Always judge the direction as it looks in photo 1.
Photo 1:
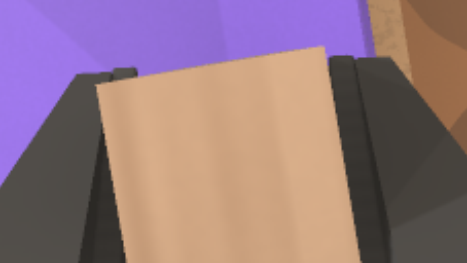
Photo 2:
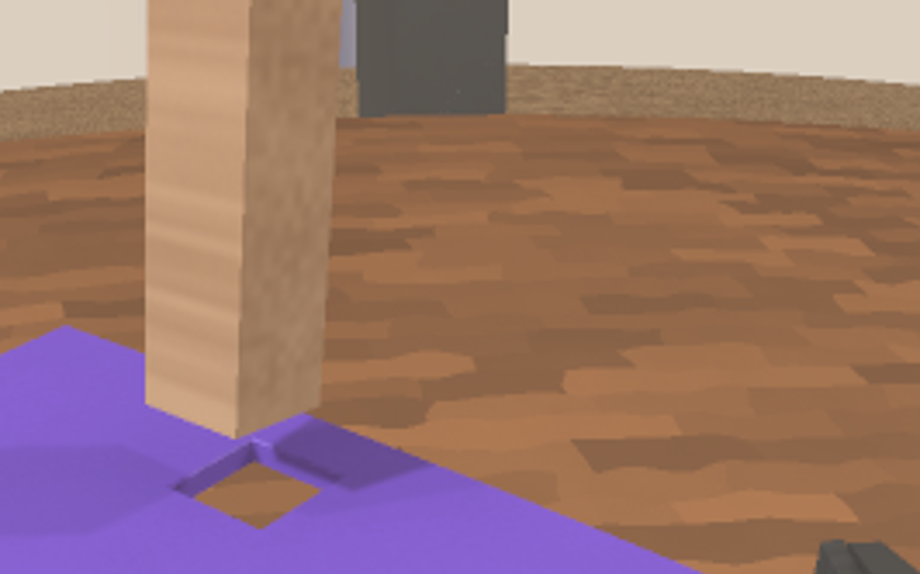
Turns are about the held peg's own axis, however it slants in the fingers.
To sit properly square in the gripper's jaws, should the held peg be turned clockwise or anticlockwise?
clockwise
